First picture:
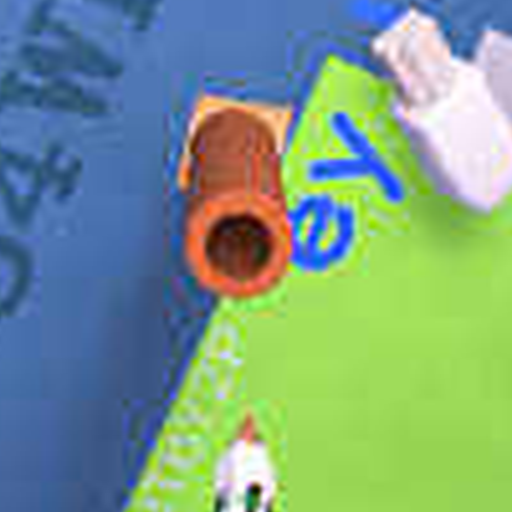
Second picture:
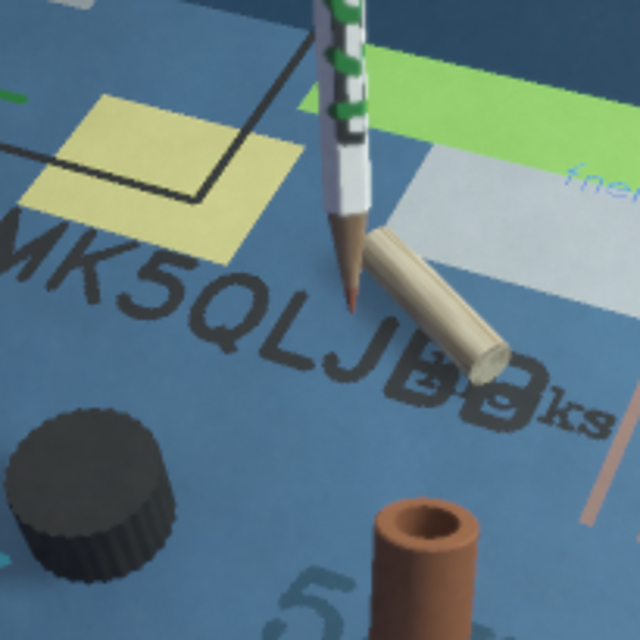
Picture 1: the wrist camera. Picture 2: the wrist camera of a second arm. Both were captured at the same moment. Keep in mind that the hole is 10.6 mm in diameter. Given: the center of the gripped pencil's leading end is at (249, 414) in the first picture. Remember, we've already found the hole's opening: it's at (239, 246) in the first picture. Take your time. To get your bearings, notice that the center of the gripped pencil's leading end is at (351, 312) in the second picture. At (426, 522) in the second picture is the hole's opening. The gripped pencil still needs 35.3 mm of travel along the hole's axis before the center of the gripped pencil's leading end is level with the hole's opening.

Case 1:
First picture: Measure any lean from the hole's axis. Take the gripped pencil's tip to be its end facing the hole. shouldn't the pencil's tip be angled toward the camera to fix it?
no

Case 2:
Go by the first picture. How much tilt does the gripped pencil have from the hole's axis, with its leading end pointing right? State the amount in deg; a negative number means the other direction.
3.3

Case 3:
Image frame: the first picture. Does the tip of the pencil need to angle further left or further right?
Further left

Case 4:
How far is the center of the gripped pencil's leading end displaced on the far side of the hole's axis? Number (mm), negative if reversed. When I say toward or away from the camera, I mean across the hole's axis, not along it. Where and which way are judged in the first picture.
13.1

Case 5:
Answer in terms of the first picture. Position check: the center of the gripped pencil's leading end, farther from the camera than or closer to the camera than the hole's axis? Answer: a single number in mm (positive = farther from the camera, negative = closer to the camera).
13.1
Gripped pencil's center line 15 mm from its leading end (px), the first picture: (245, 466)
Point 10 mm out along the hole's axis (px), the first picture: (240, 264)
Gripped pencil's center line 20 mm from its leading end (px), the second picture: (345, 177)
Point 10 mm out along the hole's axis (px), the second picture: (430, 465)
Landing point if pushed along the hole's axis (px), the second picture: (344, 522)
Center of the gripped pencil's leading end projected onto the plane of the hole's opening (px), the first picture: (243, 331)
